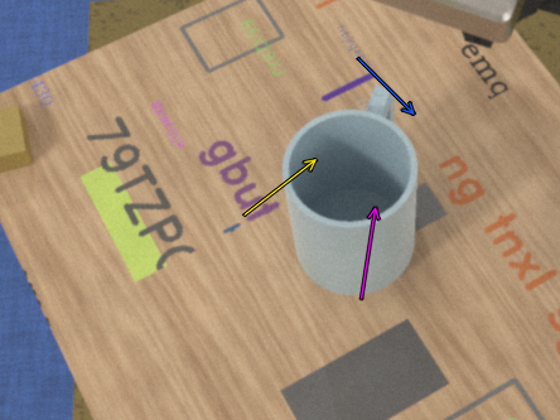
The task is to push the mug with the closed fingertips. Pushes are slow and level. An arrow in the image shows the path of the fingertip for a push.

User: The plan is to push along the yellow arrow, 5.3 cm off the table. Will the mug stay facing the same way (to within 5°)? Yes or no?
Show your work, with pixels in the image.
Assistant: The push goes from (244, 214) to (315, 160).
In the image, it goes mostly right.
The center of mass is at (356, 201). Projected to the push's height, it's at (355, 192).
The push's line passes above the center of mass.
Pushing right, above the center of mass, turns it clockwise.
Answer: No
